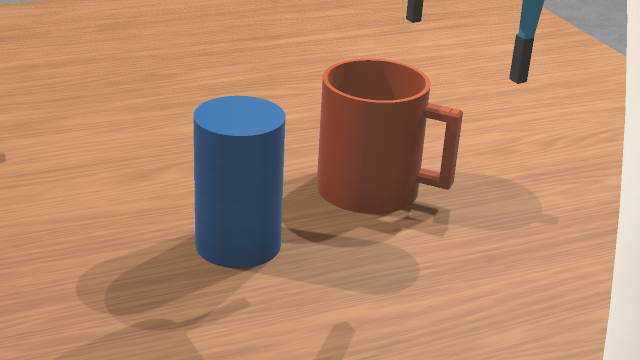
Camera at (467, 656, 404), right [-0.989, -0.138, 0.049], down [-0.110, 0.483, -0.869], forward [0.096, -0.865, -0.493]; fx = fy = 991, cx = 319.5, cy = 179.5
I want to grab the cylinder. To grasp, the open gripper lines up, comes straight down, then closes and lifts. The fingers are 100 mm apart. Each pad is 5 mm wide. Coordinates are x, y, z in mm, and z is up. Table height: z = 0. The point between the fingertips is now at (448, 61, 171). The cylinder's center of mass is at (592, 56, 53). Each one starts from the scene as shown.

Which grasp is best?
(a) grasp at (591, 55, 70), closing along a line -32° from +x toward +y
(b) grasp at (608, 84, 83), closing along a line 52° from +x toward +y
(a)
